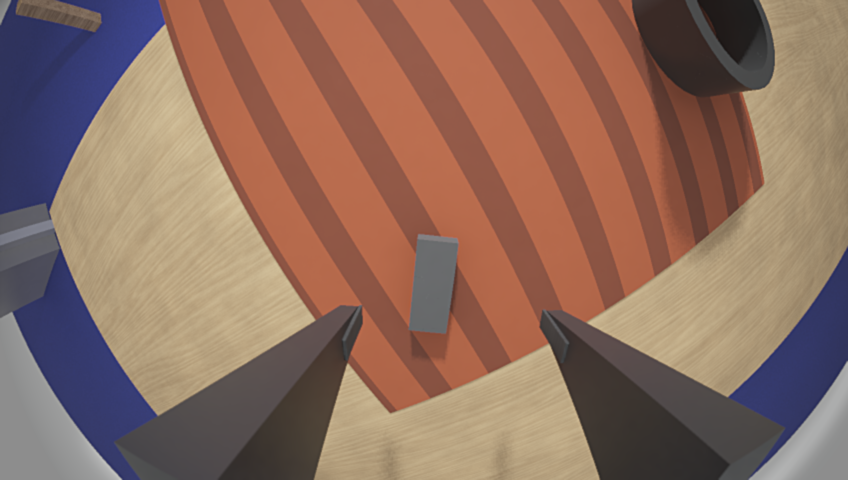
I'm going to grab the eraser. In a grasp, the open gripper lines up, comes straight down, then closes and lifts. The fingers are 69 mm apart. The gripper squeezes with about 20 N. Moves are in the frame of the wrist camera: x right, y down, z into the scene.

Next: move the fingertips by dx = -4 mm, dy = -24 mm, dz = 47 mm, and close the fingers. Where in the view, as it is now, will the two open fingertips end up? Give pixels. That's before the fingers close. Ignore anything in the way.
[371, 249] and [503, 253]

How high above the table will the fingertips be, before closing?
4 mm

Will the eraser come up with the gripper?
Yes
